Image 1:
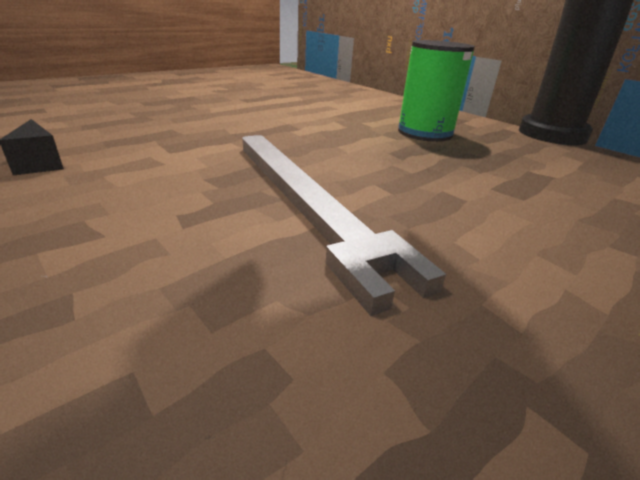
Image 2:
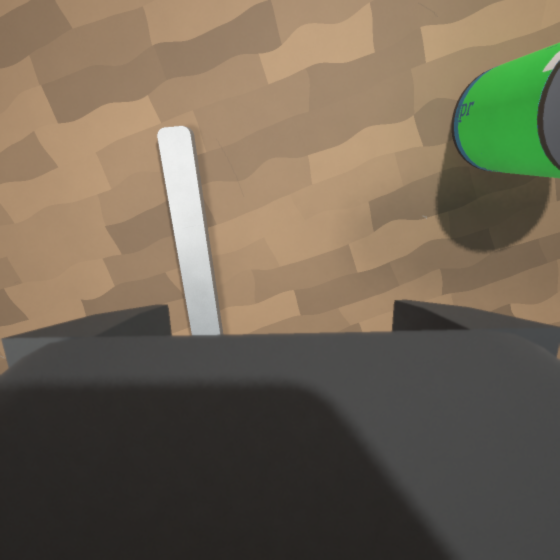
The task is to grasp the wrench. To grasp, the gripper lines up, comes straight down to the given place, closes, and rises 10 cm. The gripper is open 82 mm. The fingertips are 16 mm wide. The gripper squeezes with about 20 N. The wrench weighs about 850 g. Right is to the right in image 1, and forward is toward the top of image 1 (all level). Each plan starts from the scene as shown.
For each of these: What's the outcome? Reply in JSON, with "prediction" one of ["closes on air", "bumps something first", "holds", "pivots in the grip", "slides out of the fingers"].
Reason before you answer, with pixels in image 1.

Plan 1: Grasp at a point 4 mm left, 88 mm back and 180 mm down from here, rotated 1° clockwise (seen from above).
Open fingertips: (295, 204) and (382, 192)
Their height above the table: 5 mm
Way in: clear.
The fingers overlap it by 9 mm from their tips.
Width at the pads: 23 mm
Once gripped, the pads press on it head-on.
Weight: about 850 g
Center of mass: (311, 200), 1 mm horizontally from the middle of where it's gripped
The pads can hold that.
Answer: {"prediction": "holds"}

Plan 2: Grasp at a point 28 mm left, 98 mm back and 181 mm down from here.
Open fingertips: (265, 210) and (356, 196)
Their height above the table: 5 mm
Way in: clear.
The fingers overlap it by 9 mm from their tips.
Width at the pads: 24 mm
Once gripped, the pads press on it head-on.
Weight: about 850 g
Center of mass: (311, 200), 1 mm horizontally from the middle of where it's gripped
The pads can hold that.
Answer: {"prediction": "holds"}

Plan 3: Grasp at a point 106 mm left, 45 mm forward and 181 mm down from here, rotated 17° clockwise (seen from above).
Open fingertips: (210, 142) and (282, 143)
Their height above the table: 5 mm
Way in: clear.
The fingers overlap it by 9 mm from their tips.
They meet a corner or a slope.
That's too steep for friction to hold.
Answer: {"prediction": "slides out of the fingers"}
